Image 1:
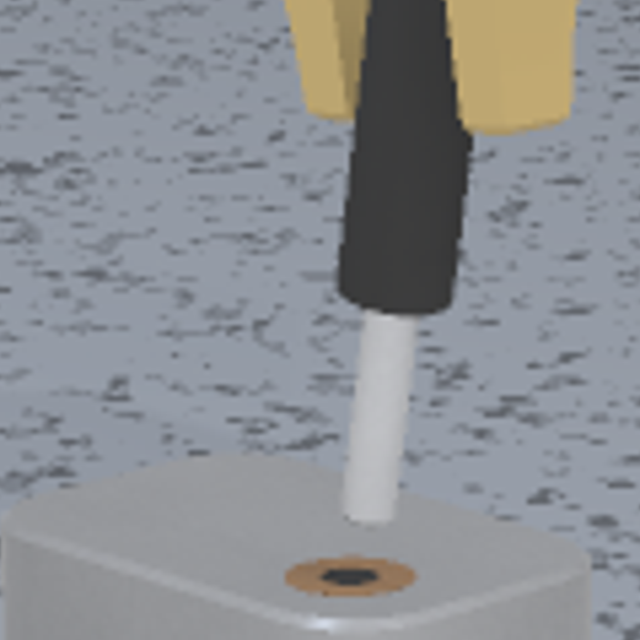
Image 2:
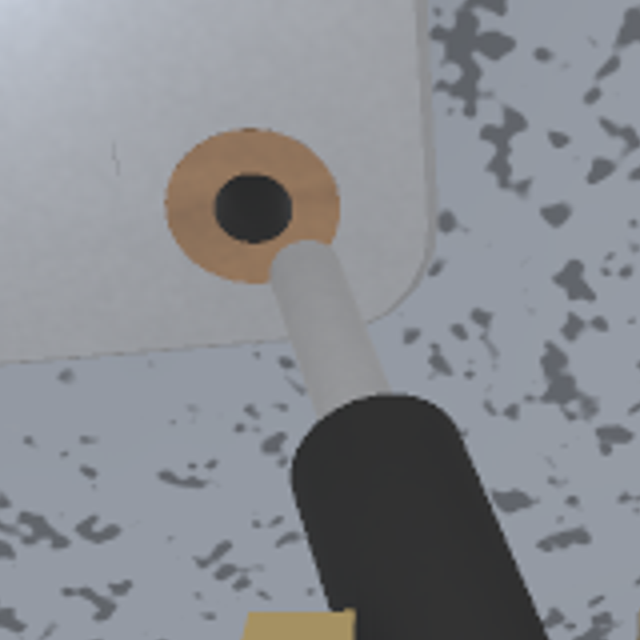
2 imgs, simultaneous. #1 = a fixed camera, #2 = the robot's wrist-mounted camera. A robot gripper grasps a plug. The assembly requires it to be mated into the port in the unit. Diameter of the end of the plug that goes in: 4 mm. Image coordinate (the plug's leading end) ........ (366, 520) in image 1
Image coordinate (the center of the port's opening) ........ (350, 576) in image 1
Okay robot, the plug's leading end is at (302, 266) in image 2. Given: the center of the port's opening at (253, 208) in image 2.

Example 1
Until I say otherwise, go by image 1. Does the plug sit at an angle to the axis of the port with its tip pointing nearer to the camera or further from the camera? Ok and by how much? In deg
7 degrees further
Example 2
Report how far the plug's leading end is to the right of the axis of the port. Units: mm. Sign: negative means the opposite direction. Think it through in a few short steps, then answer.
Tip at (366, 520), port at (350, 576)
Gap along the axis ≈ 5.1 mm
Pushed straight in, it lands at (367, 586)
Its miss has a component of 17.0 px to the right
Scale that way ≈ 13.45 px/mm
Offset = 17.0 / 13.45 = 1.3 mm
Final answer: +1.3
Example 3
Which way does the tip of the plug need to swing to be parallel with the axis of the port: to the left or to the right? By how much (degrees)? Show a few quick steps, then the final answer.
Tip at (366, 520)
30 mm back along its center line: (413, 138)
If it were straight, that would be at (362, 120)
The difference has a component of 50.5 px to the right
At about 13.95 px/mm, that's 50.5 / 13.95 = 3.6 mm
Its rear end leans asin(3.6 / 30) = 7° that way, so its tip points to the left
Final answer: 7 degrees right
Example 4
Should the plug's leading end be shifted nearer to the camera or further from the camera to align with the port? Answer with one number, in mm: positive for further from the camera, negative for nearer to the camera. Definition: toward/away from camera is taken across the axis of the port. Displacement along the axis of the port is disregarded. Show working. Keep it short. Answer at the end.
Image 1: tip at (366, 520), port at (350, 576)
Image 2: tip at (302, 266), port at (253, 208)
Let g be the gap along the axis, d the offset away from image 1's camera, and s the offset to the right in image 1
s ≈ 1.3 mm
In image 1 it looks 4.2 mm out along the axis: 0.96 g + 0.29 d = 4.2
In image 2 it looks 2.7 mm across the axis (right is positive): -0.8 d + 0.6 s = 2.7
Solving: g = 5.1 mm, d = -2.4 mm
Final answer: +2.4
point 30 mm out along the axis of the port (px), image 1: (345, 183)
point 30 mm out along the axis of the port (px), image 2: (259, 568)
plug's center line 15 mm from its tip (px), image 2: (363, 429)
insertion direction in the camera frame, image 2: [-0.09, -0.73, 0.68]
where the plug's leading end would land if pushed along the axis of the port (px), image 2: (300, 215)
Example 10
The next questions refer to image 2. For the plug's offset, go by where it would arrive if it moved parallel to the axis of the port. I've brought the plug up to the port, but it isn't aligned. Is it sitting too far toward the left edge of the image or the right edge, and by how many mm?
The right edge, 2.7 mm
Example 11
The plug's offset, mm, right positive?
2.7 mm
